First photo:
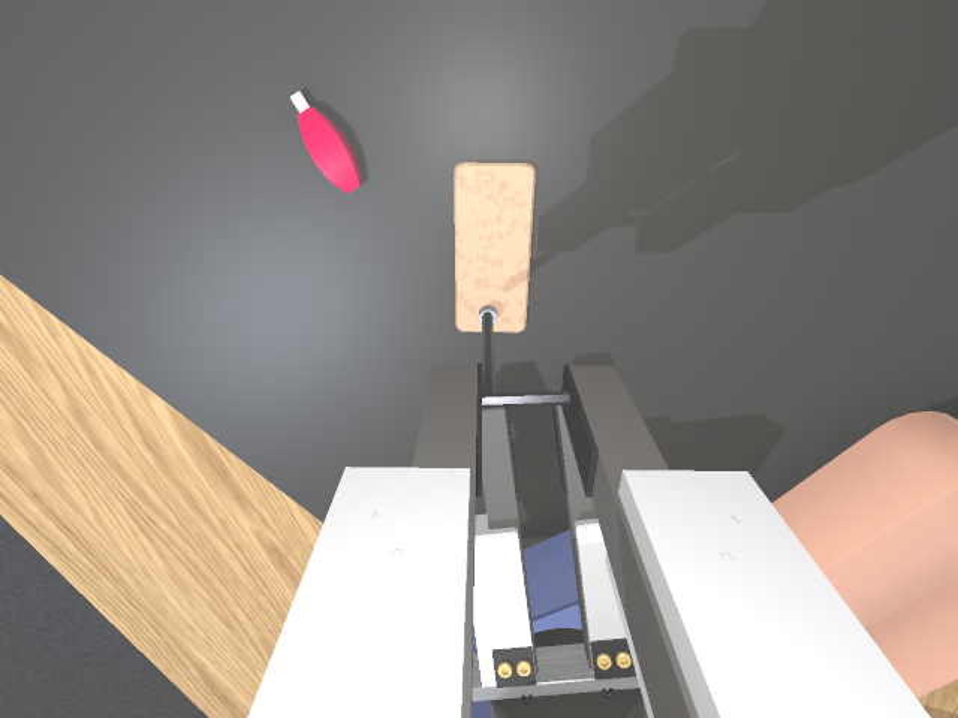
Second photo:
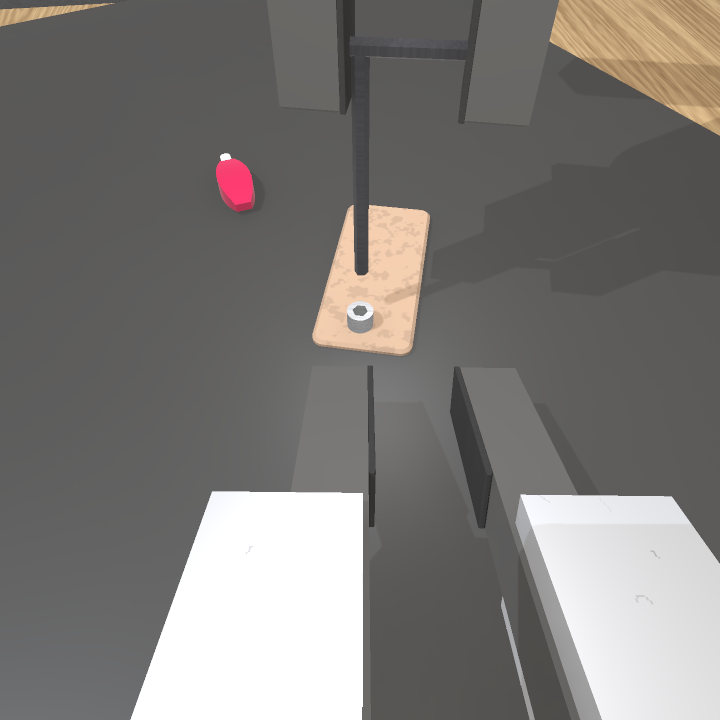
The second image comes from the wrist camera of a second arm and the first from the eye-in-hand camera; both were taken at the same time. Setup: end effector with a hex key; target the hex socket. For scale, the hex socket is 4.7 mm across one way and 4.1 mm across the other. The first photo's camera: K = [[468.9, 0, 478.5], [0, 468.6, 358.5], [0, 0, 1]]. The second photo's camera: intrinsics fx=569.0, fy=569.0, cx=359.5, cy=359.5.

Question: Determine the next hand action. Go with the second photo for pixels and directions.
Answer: Roll the hex key 3.5° clockwise, as seen from its back end. Shift the hex key 5.7 mm nearer to the camera. Then push it straight in.

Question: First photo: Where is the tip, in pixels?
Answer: (487, 315)

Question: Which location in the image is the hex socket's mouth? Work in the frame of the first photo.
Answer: (488, 318)

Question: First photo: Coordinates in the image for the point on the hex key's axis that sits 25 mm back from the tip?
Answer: (488, 342)

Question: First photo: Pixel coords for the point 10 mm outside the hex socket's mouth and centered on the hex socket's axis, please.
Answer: (488, 328)

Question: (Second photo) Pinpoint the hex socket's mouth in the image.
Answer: (360, 310)

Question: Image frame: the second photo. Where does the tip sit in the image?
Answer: (361, 271)

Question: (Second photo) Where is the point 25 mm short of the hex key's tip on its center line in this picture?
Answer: (361, 200)

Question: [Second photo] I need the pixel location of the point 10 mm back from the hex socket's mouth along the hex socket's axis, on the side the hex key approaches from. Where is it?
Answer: (359, 286)

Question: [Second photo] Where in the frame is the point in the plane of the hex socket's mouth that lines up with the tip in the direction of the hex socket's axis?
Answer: (361, 297)

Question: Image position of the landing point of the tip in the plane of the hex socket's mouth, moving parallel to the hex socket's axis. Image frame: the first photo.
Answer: (487, 306)

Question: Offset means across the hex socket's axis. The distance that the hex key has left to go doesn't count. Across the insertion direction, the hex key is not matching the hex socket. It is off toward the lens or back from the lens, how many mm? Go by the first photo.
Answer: Toward the lens, 5.7 mm.

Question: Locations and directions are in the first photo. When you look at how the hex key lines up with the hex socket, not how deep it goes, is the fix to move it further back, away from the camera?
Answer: Yes
